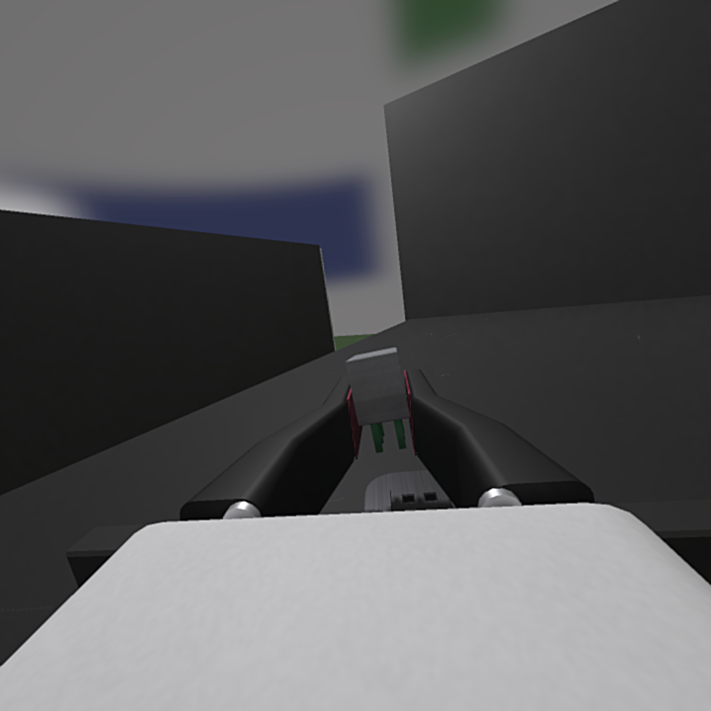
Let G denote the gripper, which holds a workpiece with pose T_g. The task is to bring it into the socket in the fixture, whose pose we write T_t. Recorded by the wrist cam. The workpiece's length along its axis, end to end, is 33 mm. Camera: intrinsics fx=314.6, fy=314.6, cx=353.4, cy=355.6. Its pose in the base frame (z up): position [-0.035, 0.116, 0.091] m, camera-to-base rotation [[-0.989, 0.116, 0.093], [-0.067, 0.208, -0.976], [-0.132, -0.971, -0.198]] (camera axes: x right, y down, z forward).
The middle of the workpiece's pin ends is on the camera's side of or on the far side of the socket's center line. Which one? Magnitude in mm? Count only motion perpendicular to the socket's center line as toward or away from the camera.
Far side, 12.0 mm
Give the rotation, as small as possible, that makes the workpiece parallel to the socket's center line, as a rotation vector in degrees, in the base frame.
[-8, -5, 0]
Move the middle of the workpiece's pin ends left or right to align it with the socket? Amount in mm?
Right, 8.2 mm
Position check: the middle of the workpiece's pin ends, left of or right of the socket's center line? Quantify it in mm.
Left, 8.2 mm
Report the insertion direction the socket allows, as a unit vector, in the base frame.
[0.00, 0.00, -1.00]
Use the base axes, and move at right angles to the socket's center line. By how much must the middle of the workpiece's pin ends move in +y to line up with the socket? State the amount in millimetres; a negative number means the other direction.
12.3
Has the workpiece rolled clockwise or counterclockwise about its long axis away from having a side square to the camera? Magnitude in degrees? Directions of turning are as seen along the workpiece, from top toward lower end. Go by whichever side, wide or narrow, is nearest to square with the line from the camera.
Clockwise, 4°
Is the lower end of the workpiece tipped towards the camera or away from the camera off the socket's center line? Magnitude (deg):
Towards, 8°
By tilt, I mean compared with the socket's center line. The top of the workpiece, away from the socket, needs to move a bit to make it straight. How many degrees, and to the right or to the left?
5° to the right
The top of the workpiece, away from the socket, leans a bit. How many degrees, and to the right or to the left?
5° to the left
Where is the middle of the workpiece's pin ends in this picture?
(391, 441)
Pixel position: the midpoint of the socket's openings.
(422, 512)
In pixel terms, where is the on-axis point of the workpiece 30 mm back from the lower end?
(374, 361)
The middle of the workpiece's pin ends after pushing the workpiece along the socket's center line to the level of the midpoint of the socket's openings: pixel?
(397, 491)
